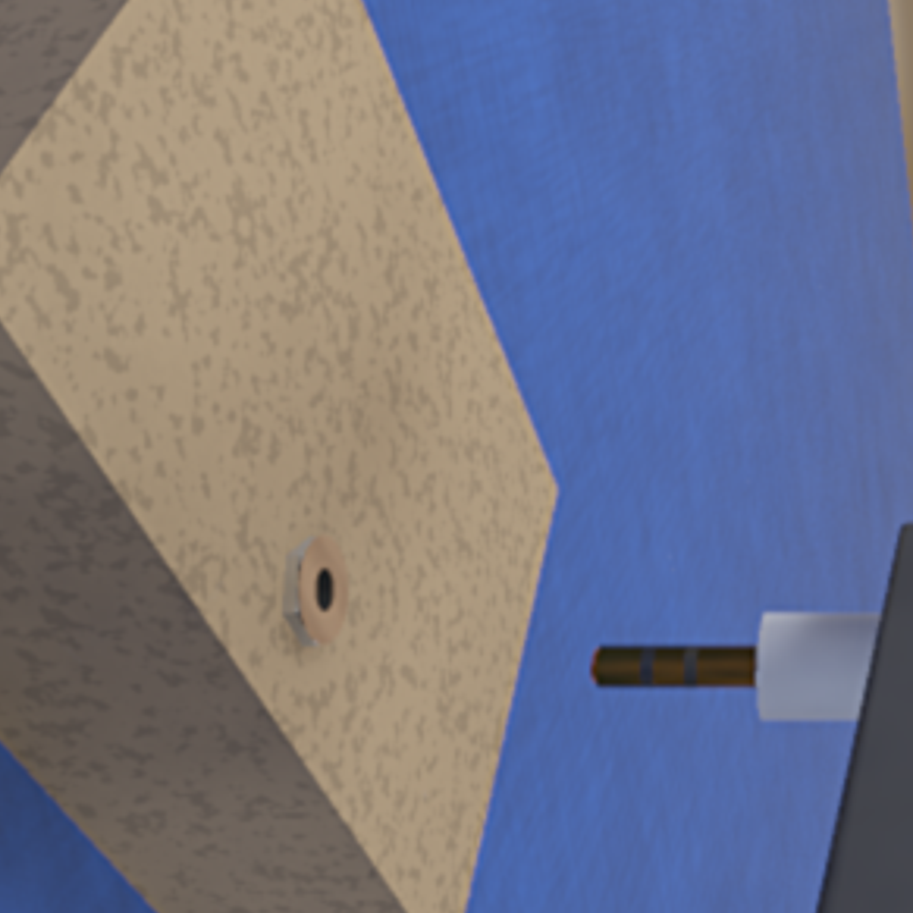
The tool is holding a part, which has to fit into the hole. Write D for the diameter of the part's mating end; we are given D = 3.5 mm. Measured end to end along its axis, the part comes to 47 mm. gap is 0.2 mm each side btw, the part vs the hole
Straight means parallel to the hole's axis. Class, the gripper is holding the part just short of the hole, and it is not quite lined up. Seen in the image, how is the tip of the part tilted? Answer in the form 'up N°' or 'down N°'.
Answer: up 5°

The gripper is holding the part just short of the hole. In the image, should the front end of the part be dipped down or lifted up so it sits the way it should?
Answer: down

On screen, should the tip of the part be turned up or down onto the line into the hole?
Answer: down

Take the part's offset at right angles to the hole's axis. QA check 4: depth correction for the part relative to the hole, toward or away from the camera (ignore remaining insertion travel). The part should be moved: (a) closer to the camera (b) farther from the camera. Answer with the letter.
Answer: b

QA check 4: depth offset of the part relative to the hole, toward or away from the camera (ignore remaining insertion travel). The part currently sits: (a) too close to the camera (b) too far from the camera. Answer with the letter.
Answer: a

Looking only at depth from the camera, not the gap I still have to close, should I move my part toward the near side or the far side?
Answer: Toward the far side.

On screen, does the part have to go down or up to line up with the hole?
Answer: Up

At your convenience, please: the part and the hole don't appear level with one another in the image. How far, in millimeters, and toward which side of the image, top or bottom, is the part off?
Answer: Toward the bottom, 8 mm
